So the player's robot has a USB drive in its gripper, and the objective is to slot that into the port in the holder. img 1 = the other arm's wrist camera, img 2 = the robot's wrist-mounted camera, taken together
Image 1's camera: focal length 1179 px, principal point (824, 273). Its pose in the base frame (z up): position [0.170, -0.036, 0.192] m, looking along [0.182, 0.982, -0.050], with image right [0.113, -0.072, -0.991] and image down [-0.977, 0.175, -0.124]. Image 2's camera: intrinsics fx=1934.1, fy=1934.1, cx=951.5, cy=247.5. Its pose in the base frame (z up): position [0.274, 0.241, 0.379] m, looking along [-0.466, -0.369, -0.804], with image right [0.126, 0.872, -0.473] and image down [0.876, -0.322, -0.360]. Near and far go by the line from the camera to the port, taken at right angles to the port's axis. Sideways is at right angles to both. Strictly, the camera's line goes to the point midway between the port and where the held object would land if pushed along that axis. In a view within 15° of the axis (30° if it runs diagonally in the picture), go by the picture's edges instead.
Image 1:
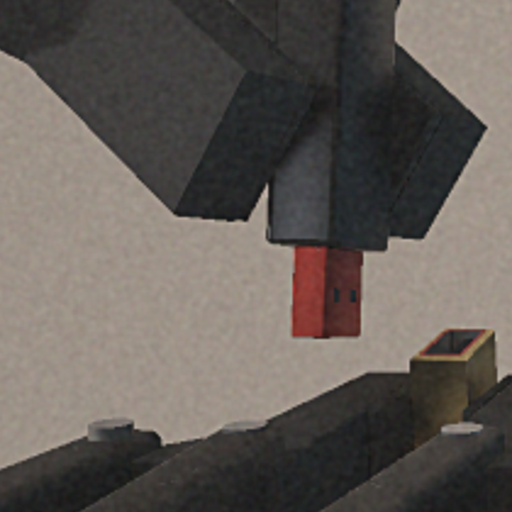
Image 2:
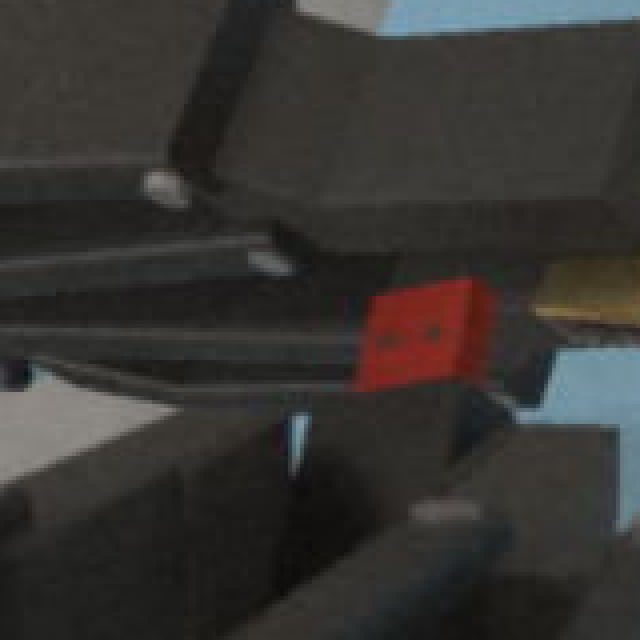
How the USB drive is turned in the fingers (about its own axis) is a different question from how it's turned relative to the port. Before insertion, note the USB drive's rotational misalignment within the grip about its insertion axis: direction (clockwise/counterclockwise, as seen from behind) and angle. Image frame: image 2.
Counterclockwise, 26°
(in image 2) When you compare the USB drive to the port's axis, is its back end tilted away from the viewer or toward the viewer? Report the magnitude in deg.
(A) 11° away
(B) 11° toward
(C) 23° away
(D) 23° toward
B
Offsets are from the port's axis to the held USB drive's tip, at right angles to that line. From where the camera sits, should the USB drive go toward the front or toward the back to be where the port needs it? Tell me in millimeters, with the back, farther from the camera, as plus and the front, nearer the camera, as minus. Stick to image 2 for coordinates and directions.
+2.4 mm
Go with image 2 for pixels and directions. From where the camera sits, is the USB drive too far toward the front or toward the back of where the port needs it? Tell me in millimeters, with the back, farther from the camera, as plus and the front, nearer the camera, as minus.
-2.4 mm
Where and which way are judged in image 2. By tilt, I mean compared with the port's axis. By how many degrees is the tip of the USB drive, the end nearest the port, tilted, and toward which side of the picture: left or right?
11° to the left
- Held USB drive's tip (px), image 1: (326, 337)
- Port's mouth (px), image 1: (453, 342)
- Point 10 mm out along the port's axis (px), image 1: (450, 274)
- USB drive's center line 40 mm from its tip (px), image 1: (337, 42)
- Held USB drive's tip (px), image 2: (436, 295)
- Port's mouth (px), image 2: (609, 332)
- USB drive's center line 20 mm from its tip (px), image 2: (399, 485)
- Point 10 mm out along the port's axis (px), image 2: (574, 423)
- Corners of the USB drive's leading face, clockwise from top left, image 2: (372, 295), (471, 274), (500, 295), (402, 315)
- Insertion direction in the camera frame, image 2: [0.28, -0.88, 0.37]
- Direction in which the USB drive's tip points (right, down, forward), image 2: [0.04, -0.87, 0.49]
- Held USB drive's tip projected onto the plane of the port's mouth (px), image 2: (449, 264)
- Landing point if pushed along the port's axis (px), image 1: (328, 362)
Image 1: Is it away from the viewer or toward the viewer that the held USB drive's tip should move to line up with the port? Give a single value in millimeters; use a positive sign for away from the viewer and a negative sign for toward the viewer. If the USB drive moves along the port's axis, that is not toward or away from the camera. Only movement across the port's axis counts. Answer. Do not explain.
4.9
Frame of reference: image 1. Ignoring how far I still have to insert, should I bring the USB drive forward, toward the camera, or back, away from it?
I should bring it back.
